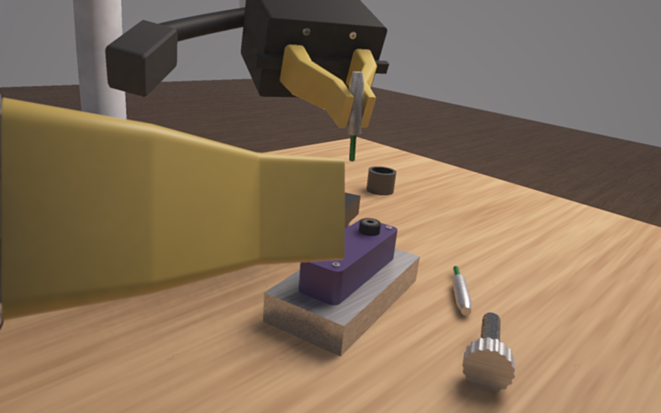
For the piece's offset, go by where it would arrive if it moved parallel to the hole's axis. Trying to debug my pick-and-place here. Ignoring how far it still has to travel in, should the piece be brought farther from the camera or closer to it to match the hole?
Closer
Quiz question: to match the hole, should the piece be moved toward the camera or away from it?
Toward it
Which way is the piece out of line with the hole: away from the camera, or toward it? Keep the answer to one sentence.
It is out of line away from the camera.
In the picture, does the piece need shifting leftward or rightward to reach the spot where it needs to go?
It needs shifting rightward.
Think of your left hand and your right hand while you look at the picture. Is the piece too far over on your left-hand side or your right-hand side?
It's too far over on the left-hand side.
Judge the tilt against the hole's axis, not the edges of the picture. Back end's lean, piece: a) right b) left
b
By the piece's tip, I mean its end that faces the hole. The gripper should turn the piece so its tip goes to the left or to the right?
So the tip goes to the left.
